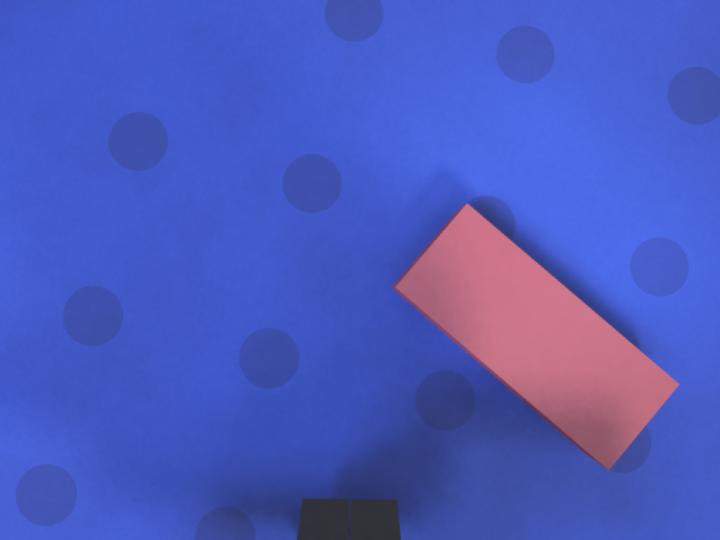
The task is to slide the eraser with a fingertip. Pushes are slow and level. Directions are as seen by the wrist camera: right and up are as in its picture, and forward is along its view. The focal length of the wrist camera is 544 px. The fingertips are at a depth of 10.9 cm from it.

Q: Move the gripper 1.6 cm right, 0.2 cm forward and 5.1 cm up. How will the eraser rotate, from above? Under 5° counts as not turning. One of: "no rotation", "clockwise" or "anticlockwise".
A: clockwise

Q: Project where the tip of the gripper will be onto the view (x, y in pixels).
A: [428, 275]

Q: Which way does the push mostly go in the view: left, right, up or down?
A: up

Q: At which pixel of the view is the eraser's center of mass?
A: [527, 333]

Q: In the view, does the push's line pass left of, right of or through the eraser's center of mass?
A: Left of it
